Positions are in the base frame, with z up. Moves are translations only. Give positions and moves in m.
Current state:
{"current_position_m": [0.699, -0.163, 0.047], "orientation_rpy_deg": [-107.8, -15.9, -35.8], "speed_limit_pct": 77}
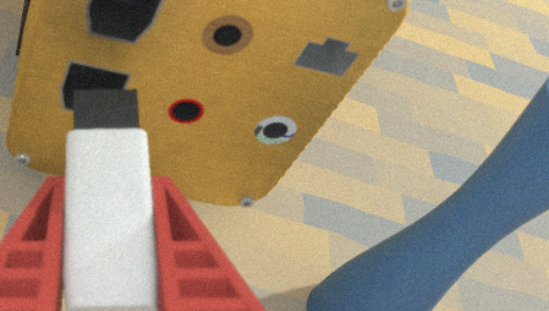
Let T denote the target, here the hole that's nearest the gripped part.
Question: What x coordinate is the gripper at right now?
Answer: 0.699
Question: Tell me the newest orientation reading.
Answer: [-107.8, -15.9, -35.8]
